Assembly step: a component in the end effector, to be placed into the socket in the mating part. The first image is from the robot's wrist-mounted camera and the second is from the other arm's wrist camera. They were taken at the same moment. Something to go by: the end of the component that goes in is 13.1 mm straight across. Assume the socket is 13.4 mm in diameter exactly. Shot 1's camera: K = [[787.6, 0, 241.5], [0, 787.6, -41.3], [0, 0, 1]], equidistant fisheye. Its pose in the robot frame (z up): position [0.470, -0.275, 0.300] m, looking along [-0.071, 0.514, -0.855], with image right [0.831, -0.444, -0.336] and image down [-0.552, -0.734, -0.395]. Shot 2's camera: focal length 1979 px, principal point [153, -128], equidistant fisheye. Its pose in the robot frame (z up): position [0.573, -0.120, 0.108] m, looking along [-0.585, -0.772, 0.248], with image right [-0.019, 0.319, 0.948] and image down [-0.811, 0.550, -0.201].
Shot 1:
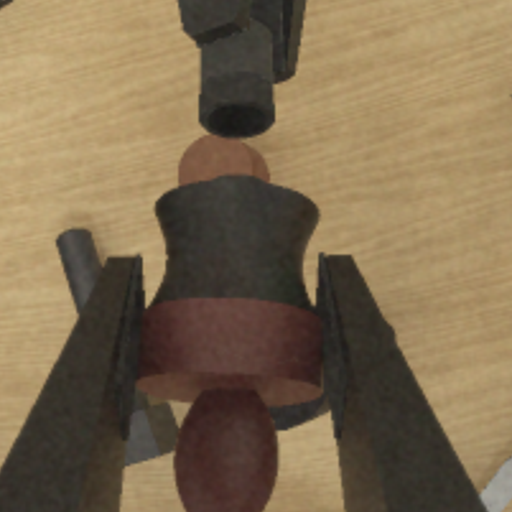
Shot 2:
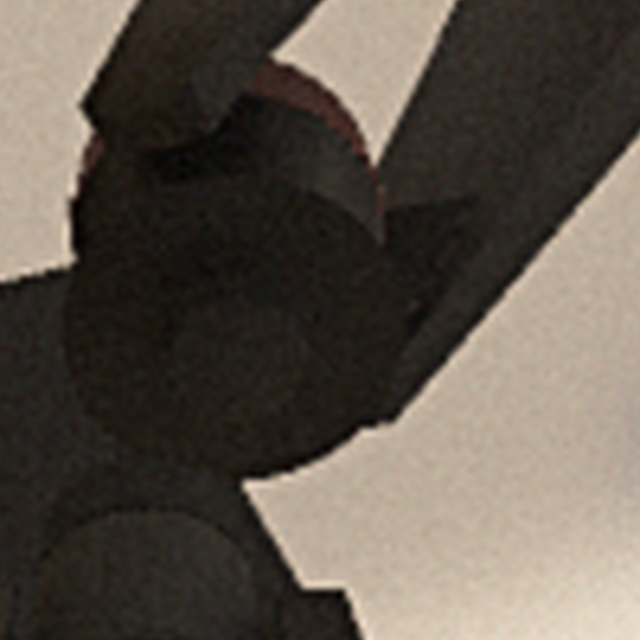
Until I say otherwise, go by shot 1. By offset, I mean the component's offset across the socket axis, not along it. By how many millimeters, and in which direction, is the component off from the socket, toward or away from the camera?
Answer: 9.3 mm toward the camera
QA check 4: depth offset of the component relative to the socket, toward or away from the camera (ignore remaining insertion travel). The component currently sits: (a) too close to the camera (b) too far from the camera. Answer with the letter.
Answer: a
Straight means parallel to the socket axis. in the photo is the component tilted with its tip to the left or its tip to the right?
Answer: right
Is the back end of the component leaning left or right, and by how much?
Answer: Left, 3°
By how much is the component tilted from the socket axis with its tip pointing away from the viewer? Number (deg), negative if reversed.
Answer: -1
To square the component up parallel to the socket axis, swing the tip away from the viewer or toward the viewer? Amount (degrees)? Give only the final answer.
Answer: 1° away
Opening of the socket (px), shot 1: [236, 120]
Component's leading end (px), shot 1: [238, 187]
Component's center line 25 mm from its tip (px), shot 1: [232, 305]
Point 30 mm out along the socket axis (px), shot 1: [237, 242]
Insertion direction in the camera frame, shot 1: [-0.01, -0.72, 0.69]
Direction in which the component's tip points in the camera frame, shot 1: [0.04, -0.74, 0.67]
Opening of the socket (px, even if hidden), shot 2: [146, 540]
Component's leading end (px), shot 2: [236, 364]
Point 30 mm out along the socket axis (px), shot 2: [149, 362]
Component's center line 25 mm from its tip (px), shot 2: [229, 254]
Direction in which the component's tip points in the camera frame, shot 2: [-0.01, 0.22, -0.97]
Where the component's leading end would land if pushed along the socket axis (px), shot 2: [245, 495]
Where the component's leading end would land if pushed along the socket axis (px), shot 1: [237, 98]
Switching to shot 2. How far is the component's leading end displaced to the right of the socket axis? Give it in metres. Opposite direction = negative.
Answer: 0.0082
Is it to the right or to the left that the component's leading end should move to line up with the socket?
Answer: Left
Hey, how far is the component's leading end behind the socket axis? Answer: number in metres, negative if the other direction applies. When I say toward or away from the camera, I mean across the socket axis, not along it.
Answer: -0.0043
